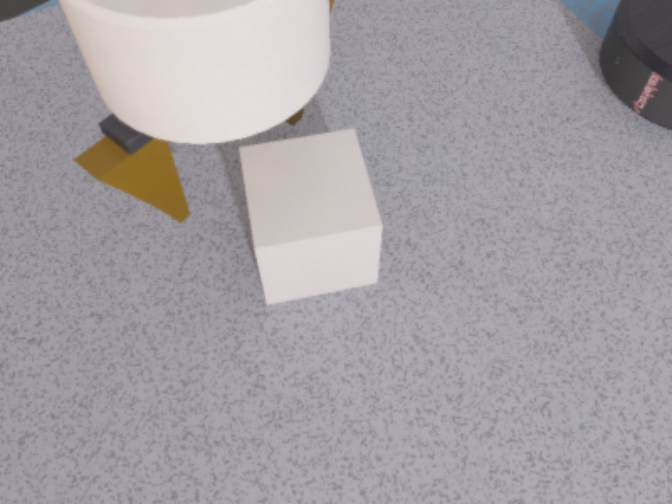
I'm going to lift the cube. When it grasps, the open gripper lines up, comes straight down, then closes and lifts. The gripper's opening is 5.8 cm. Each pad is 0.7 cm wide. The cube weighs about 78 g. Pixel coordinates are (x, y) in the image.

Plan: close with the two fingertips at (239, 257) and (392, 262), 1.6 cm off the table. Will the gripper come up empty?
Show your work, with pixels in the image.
Way in: clear.
The fingers overlap it by 2.8 cm from their tips.
Width at the pads: 4.6 cm
Once gripped, the pads press on it about 5° from head-on.
Weight: about 78 g
Center of mass: (310, 217), 1.7 cm horizontally from the middle of where it's gripped
The pads can hold that.
Answer: No.
